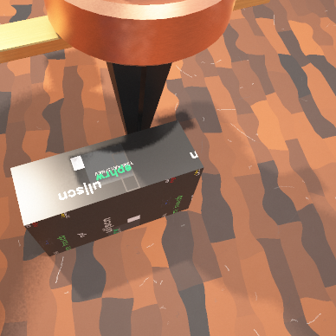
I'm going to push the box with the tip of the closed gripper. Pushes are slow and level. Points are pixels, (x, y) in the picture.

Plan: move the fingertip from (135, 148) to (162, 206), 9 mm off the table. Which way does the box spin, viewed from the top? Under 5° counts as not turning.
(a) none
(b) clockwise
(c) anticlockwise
b
